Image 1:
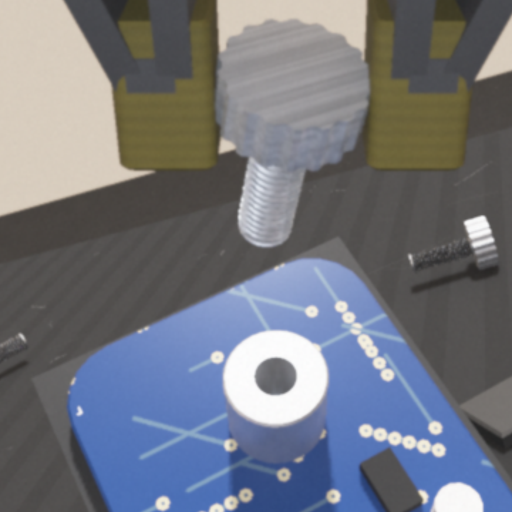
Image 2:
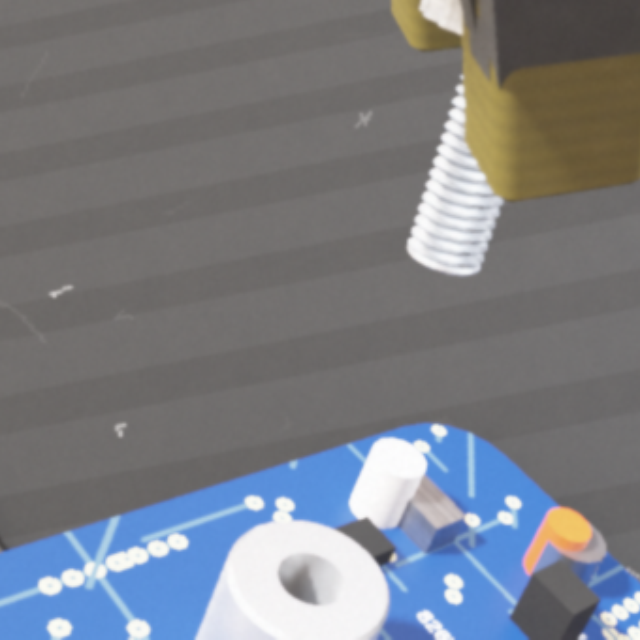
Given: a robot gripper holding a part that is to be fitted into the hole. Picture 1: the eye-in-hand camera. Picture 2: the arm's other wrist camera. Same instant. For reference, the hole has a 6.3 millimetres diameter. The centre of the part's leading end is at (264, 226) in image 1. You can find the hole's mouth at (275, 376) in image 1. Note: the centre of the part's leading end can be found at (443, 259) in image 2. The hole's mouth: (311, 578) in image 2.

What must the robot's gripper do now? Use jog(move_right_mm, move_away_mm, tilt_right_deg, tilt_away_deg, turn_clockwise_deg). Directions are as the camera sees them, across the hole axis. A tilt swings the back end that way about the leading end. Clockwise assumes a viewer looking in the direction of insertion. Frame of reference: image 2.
jog(0.5, 1.1, 5, -7, 0)
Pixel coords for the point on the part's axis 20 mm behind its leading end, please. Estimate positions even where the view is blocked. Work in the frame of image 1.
(290, 98)
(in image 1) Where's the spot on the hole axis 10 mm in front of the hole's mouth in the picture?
(274, 341)
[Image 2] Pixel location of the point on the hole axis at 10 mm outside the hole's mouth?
(348, 493)
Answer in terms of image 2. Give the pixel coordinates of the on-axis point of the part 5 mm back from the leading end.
(462, 200)
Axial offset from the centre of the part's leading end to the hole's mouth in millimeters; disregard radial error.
34.5 mm
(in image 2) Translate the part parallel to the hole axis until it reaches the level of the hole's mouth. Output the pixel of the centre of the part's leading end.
(302, 584)
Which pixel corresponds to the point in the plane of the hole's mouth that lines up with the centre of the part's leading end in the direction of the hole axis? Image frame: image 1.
(270, 370)
